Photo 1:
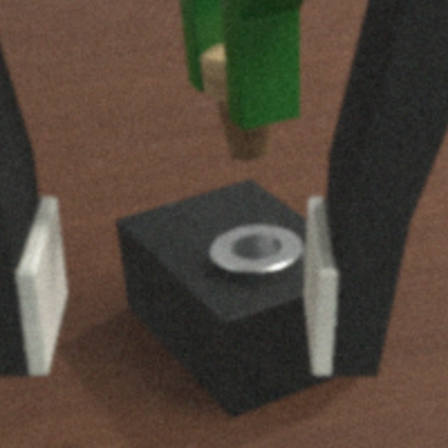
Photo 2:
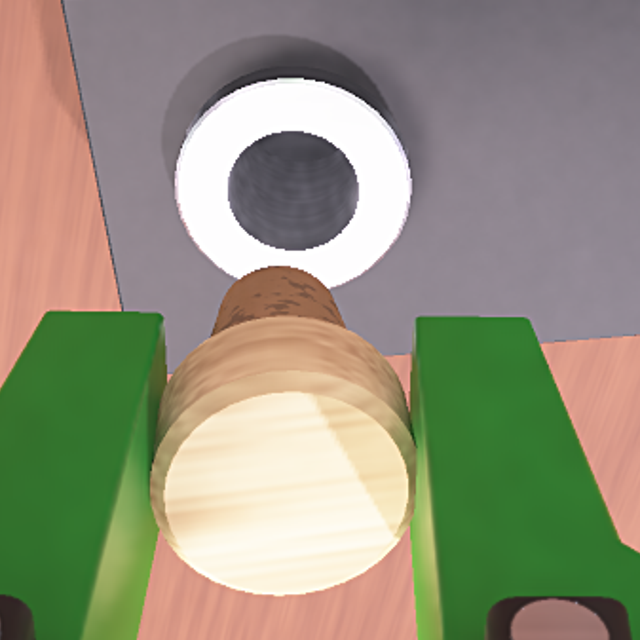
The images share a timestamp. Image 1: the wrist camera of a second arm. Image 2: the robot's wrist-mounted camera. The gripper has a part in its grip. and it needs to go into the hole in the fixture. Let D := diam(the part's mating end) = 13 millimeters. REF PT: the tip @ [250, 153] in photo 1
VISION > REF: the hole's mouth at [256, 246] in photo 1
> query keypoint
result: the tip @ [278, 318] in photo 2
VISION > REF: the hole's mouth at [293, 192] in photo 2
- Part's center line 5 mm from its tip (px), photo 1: [248, 133]
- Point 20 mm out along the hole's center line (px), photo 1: [251, 175]
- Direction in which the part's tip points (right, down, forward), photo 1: [0.12, 0.84, 0.54]
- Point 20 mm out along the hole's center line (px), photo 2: [284, 285]
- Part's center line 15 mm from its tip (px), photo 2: [283, 415]
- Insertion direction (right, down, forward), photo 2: [-0.03, -0.44, 0.90]
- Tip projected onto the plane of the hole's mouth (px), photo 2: [290, 191]
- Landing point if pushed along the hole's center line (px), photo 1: [256, 247]

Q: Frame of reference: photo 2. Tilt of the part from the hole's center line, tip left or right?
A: Left

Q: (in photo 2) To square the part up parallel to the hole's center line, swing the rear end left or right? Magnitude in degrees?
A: 4° left

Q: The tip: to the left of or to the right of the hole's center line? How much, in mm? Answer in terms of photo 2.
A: 0.3 mm left

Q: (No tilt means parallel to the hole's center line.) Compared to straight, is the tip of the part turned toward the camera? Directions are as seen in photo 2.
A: No

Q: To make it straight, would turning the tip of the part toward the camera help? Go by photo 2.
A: Yes
